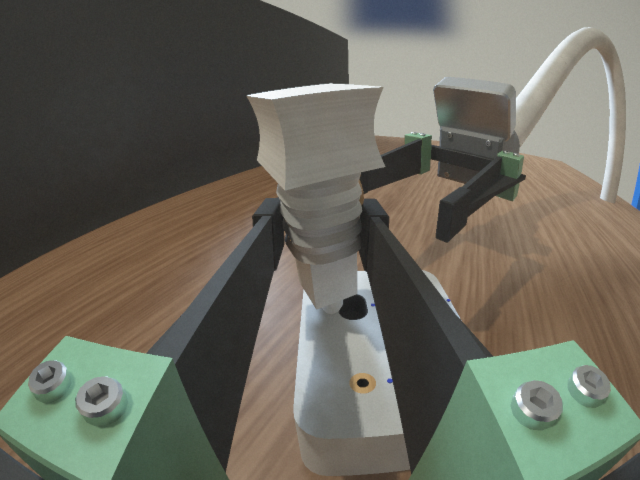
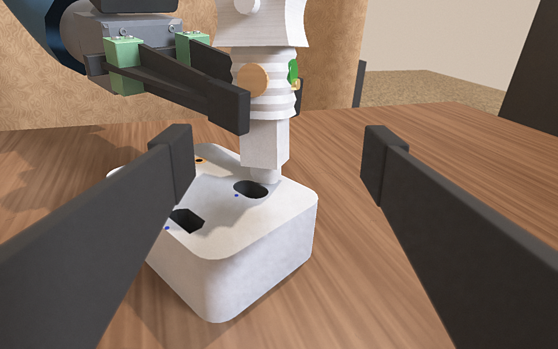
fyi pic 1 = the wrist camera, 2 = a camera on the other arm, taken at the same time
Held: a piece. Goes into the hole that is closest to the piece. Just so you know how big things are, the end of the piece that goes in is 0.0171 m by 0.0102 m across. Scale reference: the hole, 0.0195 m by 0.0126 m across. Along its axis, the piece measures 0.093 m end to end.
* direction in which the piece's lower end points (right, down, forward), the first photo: [0.09, 0.84, 0.54]
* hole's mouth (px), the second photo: (250, 189)
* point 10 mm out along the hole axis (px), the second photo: (250, 172)
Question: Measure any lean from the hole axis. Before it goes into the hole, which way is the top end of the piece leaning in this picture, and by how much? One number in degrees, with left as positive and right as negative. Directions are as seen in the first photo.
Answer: 3°
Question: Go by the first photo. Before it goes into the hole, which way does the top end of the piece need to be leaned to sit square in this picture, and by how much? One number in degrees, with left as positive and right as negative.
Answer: -3°
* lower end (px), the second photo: (265, 180)
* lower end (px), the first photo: (329, 304)
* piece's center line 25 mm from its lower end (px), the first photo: (324, 261)
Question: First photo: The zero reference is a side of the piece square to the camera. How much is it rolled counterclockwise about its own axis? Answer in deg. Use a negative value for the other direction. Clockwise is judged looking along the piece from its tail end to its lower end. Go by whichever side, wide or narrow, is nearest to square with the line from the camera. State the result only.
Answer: 21
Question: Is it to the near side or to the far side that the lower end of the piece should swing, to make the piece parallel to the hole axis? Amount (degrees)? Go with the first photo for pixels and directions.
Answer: 8 degrees to the near side
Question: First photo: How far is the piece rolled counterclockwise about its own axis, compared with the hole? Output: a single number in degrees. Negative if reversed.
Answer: 23
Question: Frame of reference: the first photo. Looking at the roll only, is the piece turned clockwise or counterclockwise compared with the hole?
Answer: counterclockwise
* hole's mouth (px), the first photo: (352, 306)
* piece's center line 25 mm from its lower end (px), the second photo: (265, 135)
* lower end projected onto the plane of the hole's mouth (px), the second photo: (265, 182)
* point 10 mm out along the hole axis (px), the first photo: (353, 288)
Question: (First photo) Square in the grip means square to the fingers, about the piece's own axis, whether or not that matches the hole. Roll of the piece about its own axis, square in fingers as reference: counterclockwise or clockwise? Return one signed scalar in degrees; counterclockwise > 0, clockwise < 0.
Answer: 24
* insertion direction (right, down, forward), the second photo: [-0.05, 0.89, 0.46]
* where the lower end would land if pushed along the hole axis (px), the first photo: (329, 306)
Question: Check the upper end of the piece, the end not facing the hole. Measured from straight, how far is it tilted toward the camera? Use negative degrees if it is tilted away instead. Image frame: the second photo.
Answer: -8°
